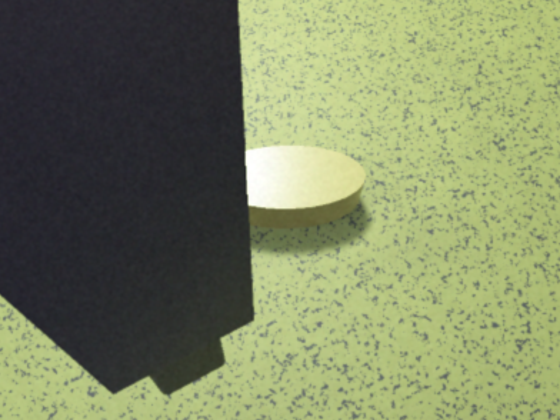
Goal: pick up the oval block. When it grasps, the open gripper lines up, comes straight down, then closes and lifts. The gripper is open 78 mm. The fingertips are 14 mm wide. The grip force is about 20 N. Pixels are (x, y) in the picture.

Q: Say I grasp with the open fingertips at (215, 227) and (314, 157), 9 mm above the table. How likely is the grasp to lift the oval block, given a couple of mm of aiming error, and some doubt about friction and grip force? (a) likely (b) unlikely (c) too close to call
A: c
